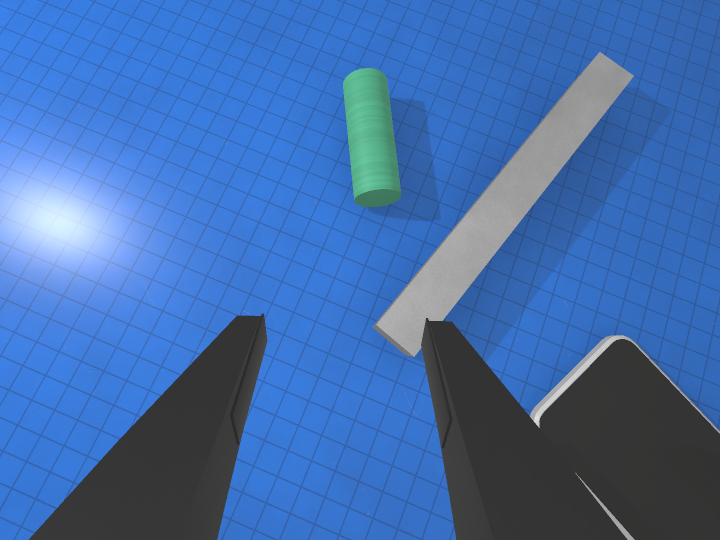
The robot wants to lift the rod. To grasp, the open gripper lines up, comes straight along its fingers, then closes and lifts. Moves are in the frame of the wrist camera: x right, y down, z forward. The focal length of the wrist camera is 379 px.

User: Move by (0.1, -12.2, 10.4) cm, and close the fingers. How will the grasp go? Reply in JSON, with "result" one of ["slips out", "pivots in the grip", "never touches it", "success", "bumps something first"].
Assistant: {"result": "success"}

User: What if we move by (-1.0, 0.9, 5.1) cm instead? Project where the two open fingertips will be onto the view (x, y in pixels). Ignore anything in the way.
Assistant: (271, 331) and (379, 334)

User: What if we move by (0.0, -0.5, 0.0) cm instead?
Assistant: (265, 309) and (423, 314)

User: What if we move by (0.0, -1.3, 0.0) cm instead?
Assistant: (265, 284) and (423, 289)

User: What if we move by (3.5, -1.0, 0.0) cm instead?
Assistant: (385, 291) and (541, 296)

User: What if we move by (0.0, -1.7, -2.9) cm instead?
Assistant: (232, 269) and (445, 276)

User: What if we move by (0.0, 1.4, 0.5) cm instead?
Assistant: (269, 369) and (420, 373)

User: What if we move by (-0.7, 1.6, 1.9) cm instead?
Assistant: (258, 365) and (393, 368)

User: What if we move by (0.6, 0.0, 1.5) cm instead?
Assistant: (296, 320) and (434, 324)
